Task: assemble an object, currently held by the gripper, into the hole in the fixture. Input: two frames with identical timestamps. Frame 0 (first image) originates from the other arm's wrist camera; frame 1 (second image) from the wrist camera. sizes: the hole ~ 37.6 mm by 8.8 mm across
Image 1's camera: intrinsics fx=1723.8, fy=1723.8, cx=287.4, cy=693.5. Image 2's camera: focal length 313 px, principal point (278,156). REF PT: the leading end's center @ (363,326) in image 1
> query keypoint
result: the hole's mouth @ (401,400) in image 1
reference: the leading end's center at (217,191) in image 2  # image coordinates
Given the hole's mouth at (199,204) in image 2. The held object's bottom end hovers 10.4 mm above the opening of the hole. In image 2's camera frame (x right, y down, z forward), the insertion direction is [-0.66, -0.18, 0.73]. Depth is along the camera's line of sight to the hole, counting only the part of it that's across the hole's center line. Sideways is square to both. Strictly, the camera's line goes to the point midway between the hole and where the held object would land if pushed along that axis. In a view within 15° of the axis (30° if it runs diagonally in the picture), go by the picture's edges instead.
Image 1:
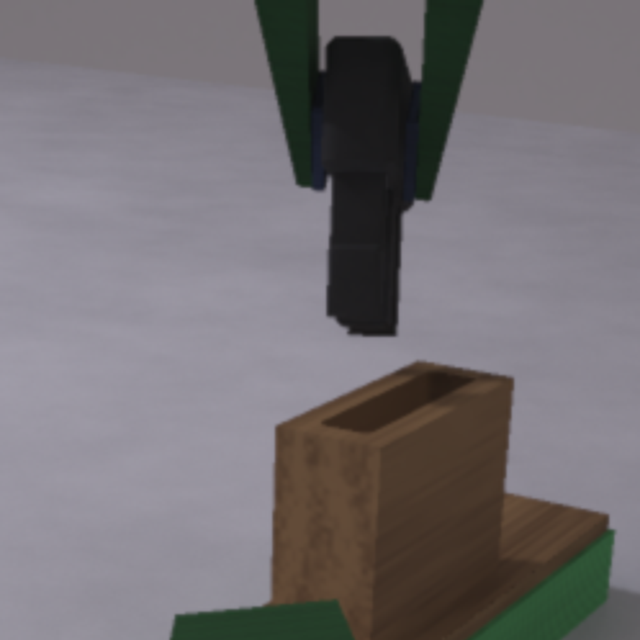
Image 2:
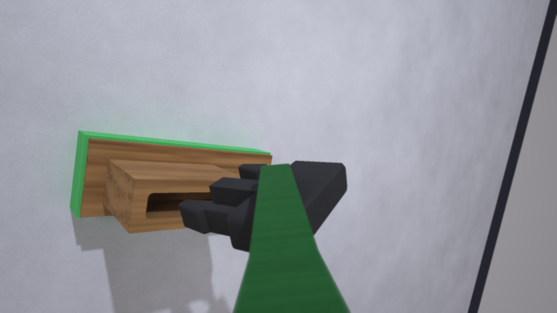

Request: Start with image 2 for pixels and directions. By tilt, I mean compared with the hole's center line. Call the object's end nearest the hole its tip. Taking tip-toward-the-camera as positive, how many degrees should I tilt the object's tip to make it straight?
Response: -11 degrees
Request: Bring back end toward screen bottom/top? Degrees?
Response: Toward screen bottom, 15°
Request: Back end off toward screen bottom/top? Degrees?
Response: Toward screen top, 15°
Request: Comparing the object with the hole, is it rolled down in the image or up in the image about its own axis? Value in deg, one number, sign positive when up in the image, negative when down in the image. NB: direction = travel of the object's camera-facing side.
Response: -22
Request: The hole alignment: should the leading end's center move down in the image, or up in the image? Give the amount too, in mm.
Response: Down, 7 mm
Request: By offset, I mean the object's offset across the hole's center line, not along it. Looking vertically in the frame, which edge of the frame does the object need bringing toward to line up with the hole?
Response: The bottom edge
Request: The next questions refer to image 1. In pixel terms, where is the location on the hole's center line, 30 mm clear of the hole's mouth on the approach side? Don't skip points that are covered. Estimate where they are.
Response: (412,203)
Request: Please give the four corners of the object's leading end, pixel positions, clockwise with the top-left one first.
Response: (325,314), (379,316), (397,337), (349,335)
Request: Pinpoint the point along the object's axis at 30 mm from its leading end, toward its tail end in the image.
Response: (372,127)
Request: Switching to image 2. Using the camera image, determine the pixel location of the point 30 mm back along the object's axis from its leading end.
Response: (295,201)
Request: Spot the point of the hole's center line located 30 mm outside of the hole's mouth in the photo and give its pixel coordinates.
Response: (247,233)
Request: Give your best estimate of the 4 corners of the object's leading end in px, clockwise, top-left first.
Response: (178,204), (243,163), (247,182), (184,227)
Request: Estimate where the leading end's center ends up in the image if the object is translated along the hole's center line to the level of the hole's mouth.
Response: (202,184)
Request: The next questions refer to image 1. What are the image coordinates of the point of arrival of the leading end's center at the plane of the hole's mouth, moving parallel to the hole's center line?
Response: (360,392)
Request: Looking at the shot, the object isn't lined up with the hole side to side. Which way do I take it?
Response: Right
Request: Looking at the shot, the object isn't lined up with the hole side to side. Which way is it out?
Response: Left
